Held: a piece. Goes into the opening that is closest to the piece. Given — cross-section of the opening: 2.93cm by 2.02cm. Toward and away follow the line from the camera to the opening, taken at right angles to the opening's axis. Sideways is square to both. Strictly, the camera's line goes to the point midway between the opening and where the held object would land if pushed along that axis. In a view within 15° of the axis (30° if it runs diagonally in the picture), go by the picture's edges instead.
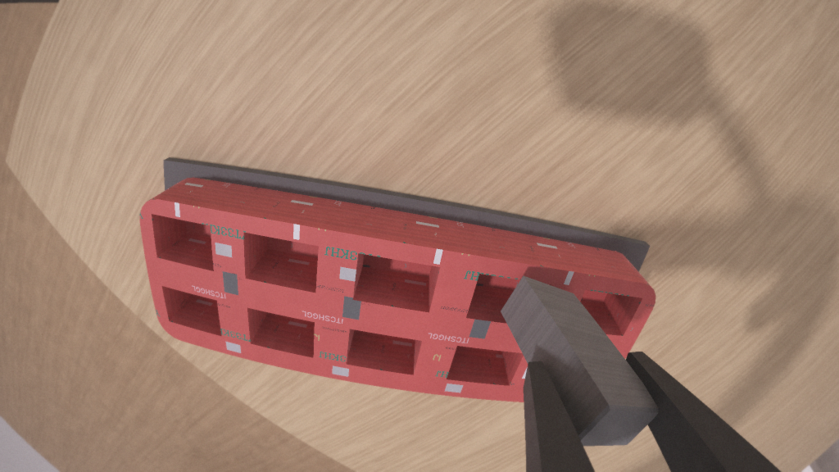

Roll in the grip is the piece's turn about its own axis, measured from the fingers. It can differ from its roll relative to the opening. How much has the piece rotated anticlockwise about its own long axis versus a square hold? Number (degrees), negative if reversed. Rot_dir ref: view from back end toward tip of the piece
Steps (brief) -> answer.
Across its tip, its midline runs from [527, 315] to [547, 285]
Square in the fingers, that would run from [534, 315] to [540, 285]
So it's rolled about 25° clockwise
Answer: -25
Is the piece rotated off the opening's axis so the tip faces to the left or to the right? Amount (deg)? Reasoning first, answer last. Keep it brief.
Tip at [537, 300]
50 mm back along its center line: [602, 400]
If it were straight, that would be at [577, 403]
The difference has a component of 24.6 px to the right
At about 3.6 px/mm, that's 24.6 / 3.6 = 6.8 mm
Its back end leans asin(6.8 / 50) = 8° that way, so its tip points to the left
Answer: left, 8°
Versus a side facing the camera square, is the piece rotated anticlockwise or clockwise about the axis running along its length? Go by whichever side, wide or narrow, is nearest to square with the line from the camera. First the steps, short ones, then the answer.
Across its tip, its midline runs from [527, 315] to [547, 285]
Square to the camera, that would run from [521, 311] to [552, 290]
So it's rolled about 29° anticlockwise
Answer: anticlockwise
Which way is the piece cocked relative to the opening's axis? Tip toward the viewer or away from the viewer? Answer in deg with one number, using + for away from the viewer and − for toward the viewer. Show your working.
Tip at [537, 300]
50 mm back along its center line: [602, 400]
If it were straight, that would be at [577, 403]
The difference has a component of 8.8 px away from the viewer
At about 2.03 px/mm, that's 8.8 / 2.03 = 4.3 mm
Its back end leans asin(4.3 / 50) = 5° that way, so its tip points toward the viewer
Answer: -5
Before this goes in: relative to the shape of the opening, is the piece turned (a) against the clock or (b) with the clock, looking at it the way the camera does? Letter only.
b
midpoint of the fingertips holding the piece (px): [583, 367]
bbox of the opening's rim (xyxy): [465, 273, 553, 327]
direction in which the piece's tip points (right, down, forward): [-0.14, -0.44, 0.89]
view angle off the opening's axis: 37°
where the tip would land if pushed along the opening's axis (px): [534, 294]
